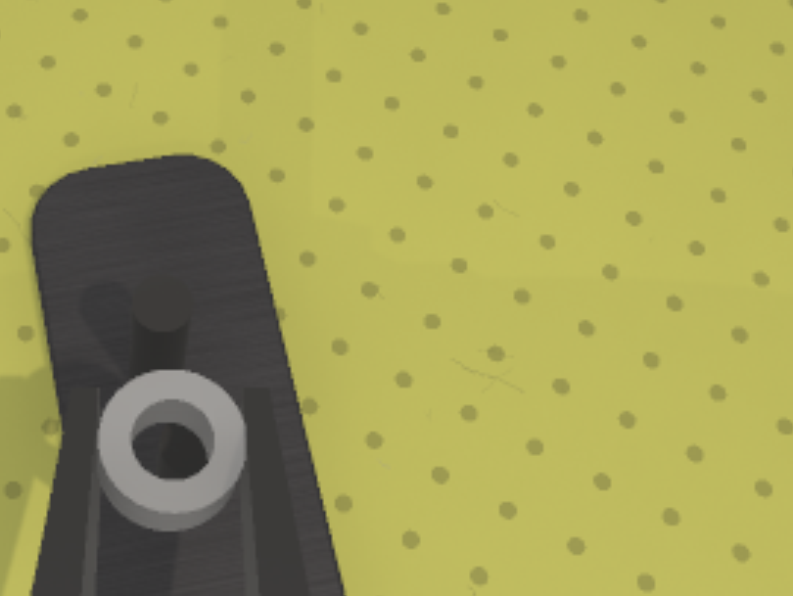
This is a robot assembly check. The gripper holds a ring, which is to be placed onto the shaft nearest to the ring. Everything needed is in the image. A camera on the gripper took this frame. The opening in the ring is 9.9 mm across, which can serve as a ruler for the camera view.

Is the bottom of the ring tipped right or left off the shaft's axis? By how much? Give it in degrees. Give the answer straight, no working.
left, 2°
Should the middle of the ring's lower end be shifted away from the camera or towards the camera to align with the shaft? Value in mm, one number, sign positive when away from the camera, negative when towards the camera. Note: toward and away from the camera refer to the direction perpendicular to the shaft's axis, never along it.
+5.4
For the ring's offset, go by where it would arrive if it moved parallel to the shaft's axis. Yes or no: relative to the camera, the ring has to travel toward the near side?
No
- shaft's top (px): (191, 444)
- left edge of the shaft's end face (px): (159, 438)
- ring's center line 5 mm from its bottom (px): (170, 447)
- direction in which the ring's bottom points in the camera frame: [-0.08, 0.48, 0.87]
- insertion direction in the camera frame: [-0.04, 0.44, 0.90]
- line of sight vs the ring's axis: 18°
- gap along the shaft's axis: 9.9 mm
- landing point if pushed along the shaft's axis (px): (164, 481)
